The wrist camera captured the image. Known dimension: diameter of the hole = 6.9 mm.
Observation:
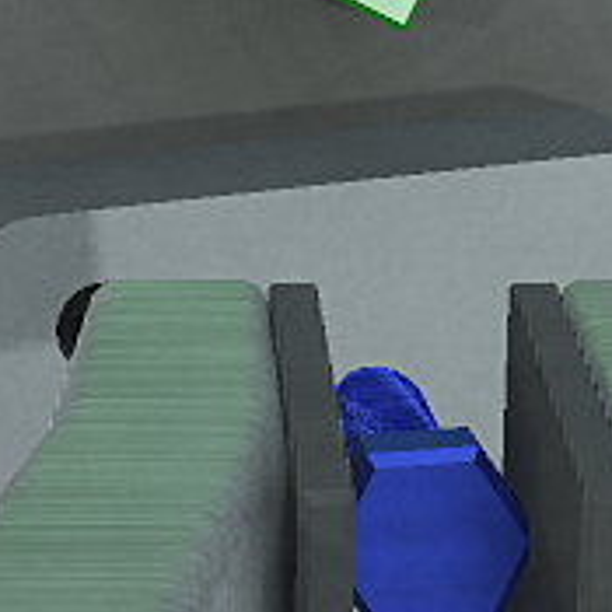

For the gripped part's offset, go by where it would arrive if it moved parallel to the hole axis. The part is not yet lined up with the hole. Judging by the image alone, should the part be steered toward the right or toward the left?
Toward the left
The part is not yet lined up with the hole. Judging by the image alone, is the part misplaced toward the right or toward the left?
Toward the right
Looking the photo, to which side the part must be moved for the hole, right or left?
Left
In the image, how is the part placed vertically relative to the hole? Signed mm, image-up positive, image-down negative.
+4 mm
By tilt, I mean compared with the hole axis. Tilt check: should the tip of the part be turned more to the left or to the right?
left
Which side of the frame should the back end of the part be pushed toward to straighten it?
Right
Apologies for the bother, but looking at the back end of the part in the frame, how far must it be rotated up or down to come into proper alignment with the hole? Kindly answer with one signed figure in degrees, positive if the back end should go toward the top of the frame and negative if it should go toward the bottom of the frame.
-3°
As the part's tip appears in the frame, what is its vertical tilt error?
Tip tilted down
